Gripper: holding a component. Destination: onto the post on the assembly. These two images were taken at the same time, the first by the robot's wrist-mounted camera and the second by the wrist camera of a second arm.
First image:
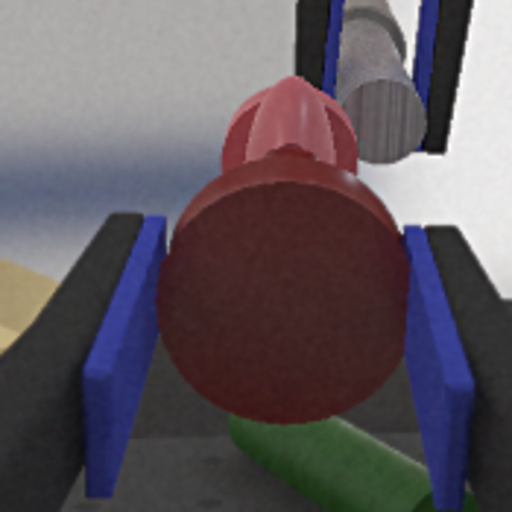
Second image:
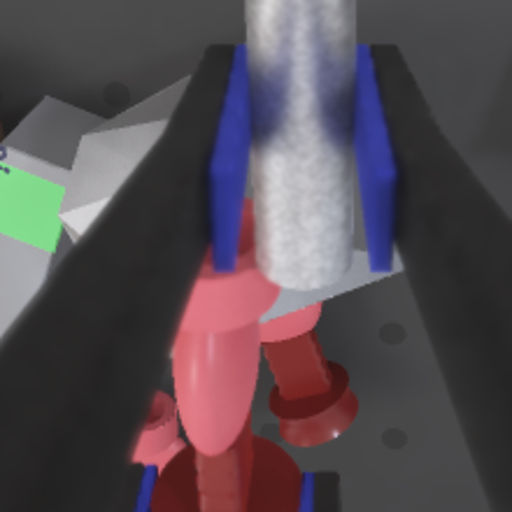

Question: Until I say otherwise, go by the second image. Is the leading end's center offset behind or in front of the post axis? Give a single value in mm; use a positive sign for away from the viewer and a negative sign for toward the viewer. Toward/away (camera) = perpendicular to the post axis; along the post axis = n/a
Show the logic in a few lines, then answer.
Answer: The second image: leading end at (210,233), post at (304,256)
The first image: leading end at (290,148), post at (382,122)
Let g be the gap along the axis, d the offset away from the second image's camera, and s the offset to the right in the second image
s ≈ -13.0 mm
In the second image it looks -3.4 mm out along the axis: 0.77 g - 0.64 d - 0.04 s = -3.4
In the first image it looks -0.4 mm out along the axis: 0.23 g + 0.87 d + 0.44 s = -0.4
Solving: g = 0.0 mm, d = 6.1 mm
=> +6.1
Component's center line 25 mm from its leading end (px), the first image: (289,194)
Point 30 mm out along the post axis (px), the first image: (397,175)
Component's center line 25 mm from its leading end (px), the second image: (219,362)
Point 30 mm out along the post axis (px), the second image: (306,411)
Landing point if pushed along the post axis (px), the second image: (210,232)
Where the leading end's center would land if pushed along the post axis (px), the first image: (290,147)
